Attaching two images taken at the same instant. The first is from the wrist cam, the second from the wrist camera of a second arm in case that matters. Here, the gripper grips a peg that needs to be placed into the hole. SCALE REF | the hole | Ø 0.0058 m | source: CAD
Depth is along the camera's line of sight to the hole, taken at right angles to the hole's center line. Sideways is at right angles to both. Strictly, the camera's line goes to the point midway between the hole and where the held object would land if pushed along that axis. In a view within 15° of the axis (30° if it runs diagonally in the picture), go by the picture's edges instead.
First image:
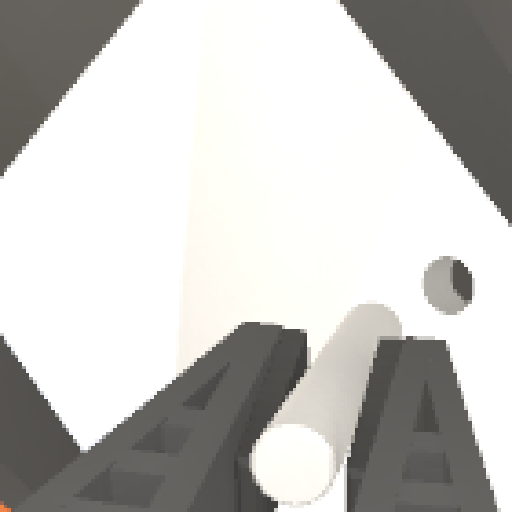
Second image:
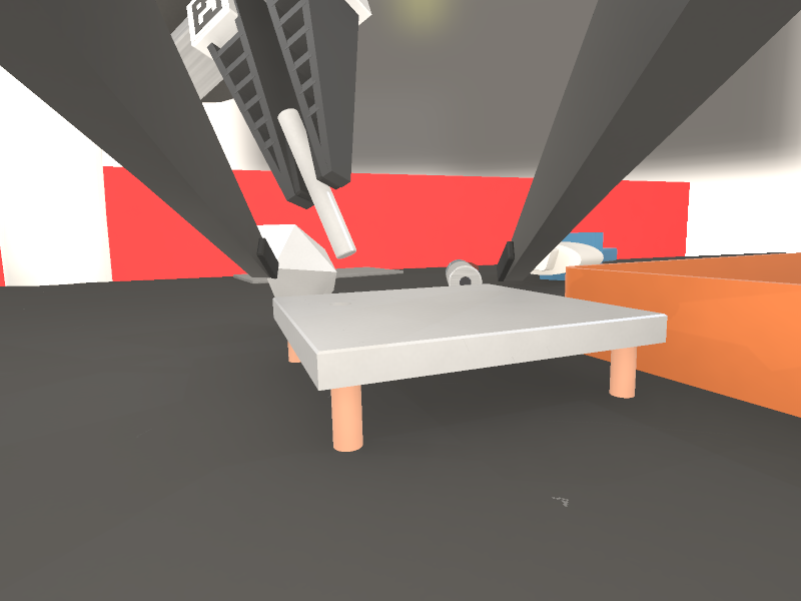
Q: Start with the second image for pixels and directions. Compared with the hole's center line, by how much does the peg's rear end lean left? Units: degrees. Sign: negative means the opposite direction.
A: 20

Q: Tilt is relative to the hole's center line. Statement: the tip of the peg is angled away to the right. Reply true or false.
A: true

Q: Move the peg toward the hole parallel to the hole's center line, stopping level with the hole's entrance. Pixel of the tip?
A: [348, 302]

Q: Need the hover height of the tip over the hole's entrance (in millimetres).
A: 12.3 mm

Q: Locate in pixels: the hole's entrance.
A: [340, 303]

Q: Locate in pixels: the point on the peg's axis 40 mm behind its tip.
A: [287, 114]

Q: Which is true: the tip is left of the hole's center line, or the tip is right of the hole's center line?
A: right

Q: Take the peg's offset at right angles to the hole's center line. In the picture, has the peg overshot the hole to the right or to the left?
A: It has overshot to the right.

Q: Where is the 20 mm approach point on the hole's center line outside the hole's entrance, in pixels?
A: [337, 224]

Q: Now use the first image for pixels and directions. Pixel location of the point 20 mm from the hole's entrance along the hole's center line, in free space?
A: [335, 317]

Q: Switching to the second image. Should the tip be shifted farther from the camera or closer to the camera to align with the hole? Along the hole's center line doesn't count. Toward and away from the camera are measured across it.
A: closer

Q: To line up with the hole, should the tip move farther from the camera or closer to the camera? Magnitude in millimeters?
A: closer, 1.7 mm

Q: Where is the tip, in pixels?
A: [347, 255]

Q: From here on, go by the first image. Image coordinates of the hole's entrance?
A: [448, 285]

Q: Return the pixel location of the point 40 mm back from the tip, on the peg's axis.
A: [292, 466]

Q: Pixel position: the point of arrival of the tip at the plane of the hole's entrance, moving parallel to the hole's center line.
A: [438, 310]

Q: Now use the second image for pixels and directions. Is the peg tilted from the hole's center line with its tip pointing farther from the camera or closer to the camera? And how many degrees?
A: closer, 14°

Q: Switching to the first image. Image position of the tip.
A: [372, 330]

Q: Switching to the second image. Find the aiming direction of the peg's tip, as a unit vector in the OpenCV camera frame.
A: [0.39, 0.92, -0.05]

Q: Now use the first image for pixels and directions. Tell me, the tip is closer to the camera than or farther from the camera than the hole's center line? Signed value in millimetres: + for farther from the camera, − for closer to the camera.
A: 1.8

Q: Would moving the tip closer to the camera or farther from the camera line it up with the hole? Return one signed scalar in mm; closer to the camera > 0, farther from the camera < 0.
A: 1.8
